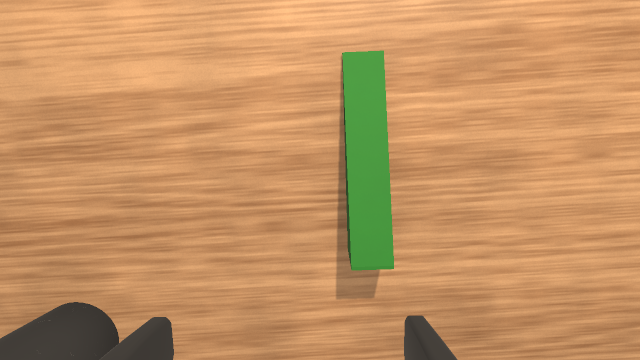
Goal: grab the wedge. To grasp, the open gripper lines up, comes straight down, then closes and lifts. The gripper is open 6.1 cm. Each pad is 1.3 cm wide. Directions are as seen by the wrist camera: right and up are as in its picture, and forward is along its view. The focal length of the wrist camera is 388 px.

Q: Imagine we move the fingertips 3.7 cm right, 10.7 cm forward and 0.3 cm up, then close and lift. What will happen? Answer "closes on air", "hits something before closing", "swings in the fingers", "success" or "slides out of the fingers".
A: closes on air

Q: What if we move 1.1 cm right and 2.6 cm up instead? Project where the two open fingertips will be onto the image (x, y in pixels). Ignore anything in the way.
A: [212, 240] and [444, 238]
